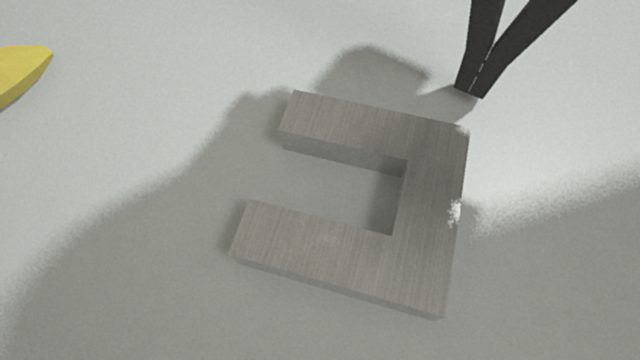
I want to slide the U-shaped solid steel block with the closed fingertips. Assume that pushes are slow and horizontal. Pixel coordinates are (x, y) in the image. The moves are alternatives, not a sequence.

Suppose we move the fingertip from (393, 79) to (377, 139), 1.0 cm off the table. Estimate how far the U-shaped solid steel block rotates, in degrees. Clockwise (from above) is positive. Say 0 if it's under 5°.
0

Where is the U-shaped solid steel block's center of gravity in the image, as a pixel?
(368, 197)

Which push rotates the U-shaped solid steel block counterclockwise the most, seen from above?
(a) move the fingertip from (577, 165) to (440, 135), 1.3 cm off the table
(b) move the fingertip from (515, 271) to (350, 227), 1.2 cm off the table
(a)
